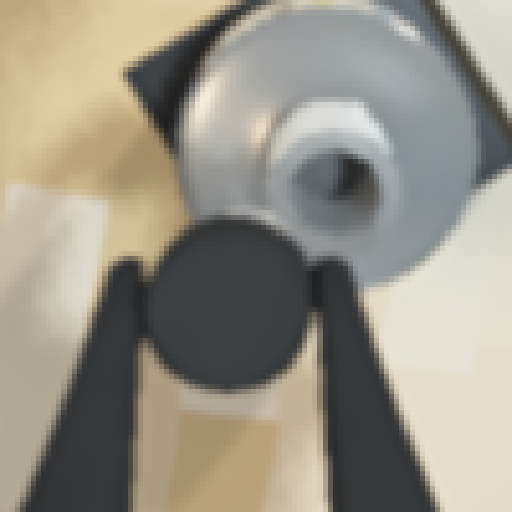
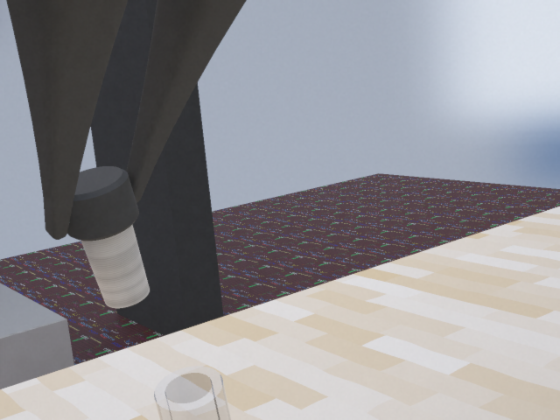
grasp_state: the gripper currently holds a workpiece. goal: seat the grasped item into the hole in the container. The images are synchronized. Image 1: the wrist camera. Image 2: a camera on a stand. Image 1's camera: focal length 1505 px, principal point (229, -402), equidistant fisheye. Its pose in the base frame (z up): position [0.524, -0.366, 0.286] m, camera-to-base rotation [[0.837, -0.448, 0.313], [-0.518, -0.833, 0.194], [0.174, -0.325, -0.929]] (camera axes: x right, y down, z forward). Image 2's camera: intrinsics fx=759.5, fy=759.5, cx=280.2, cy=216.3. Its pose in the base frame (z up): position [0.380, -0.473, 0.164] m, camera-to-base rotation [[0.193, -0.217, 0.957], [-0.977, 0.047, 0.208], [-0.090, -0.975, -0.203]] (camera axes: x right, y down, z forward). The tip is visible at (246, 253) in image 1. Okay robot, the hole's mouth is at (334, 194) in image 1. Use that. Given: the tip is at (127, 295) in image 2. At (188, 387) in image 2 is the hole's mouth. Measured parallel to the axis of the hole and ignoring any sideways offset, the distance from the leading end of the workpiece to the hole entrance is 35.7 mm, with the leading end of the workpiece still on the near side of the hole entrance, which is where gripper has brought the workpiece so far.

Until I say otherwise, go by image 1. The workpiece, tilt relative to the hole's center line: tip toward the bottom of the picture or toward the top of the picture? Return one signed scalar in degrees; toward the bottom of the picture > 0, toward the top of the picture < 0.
1
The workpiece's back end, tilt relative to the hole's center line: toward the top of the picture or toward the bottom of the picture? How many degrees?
up, 1°
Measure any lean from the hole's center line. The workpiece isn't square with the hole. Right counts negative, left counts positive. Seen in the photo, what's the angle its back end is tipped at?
3°
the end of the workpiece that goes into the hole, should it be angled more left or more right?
left
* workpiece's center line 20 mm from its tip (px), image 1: (233, 291)
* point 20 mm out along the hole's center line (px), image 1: (340, 223)
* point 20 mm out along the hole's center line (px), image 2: (174, 325)
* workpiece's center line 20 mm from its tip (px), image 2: (103, 221)
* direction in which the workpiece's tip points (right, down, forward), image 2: [0.18, 0.88, 0.44]
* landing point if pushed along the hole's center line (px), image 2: (157, 412)
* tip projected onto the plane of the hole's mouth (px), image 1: (252, 197)
